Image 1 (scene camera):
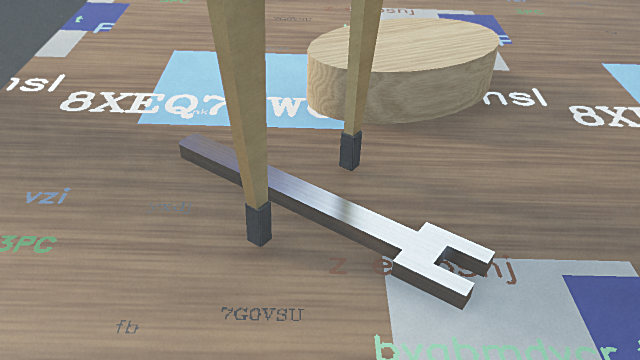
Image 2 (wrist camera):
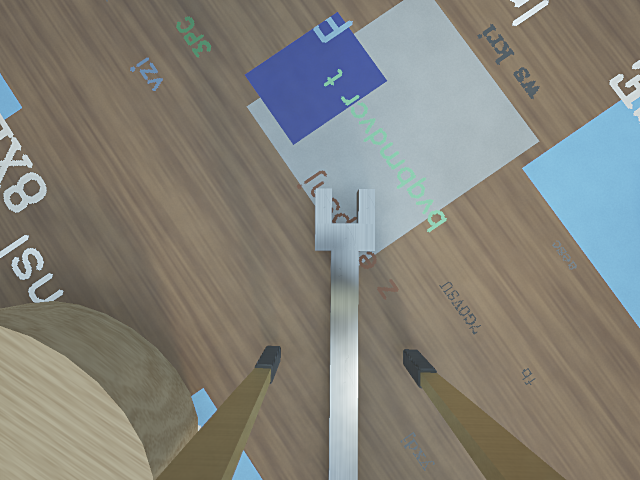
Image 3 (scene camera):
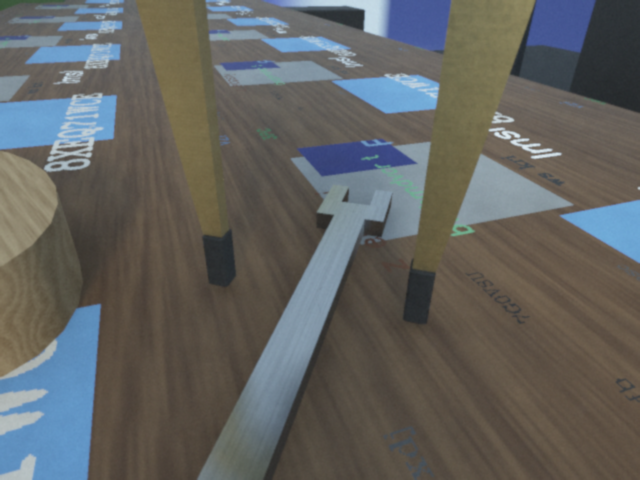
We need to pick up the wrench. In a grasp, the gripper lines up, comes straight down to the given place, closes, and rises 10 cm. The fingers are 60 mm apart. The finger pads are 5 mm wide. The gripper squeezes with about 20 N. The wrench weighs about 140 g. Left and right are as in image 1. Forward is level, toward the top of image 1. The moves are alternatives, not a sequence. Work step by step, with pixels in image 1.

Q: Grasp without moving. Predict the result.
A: Open fingertips: [265, 234] and [344, 169]
Their height above the table: 4 mm
Way in: clear.
The fingers overlap it by 4 mm from their tips.
Width at the pads: 12 mm
Once gripped, the pads press on it head-on.
Weight: about 140 g
Center of mass: [326, 208], 10 mm horizontally from the middle of where it's gripped
The pads can hold that.
Answer: It's held firmly, and lifts cleanly.

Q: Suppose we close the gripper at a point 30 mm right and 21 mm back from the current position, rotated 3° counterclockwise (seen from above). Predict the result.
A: Open fingertips: [342, 274] and [410, 196]
Their height above the table: 4 mm
Way in: clear.
The fingers overlap it by 4 mm from their tips.
Width at the pads: 12 mm
Once gripped, the pads press on it head-on.
Weight: about 140 g
Center of mass: [326, 208], 27 mm horizontally from the middle of where it's gripped
The pads can hold that.
Answer: It's held firmly, and lifts cleanly.
